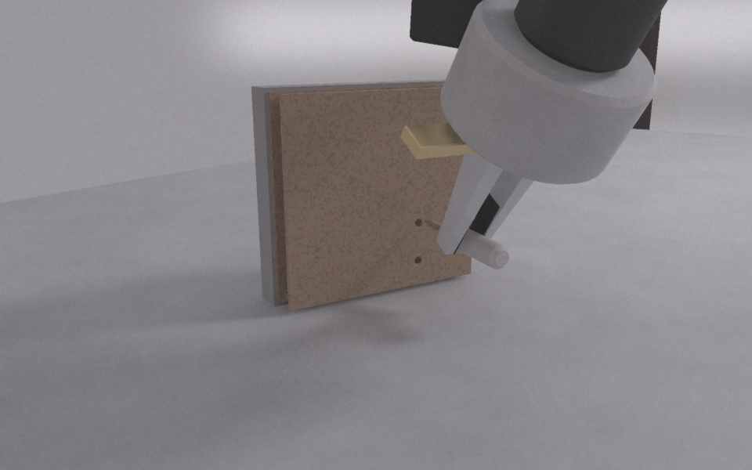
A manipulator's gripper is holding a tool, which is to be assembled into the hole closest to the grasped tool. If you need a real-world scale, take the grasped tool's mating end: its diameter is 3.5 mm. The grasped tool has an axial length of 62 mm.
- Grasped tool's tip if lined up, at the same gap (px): (421, 224)
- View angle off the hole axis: 36°
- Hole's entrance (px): (418, 223)
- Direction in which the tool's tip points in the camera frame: [-0.48, -0.28, 0.83]
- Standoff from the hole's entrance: 2.9 mm
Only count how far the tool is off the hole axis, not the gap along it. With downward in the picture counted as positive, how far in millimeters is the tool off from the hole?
-2.2 mm
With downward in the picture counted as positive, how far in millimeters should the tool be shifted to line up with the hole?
+2.2 mm
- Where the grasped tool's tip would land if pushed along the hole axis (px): (421, 219)
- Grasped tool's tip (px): (424, 220)
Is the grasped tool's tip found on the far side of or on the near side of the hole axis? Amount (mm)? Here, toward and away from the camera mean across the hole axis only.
1.0 mm to the far side
